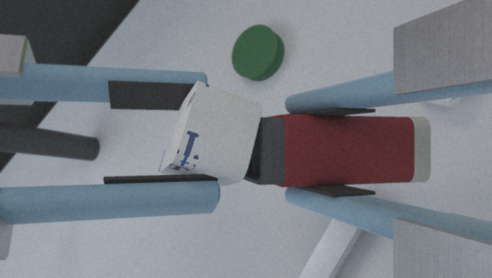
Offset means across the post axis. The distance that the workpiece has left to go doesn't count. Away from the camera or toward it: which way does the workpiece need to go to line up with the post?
away
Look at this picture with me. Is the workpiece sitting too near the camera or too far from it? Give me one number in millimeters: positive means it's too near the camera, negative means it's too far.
+3.6 mm
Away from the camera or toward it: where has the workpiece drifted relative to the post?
Toward it
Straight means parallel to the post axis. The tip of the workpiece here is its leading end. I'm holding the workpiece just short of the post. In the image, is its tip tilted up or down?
Down
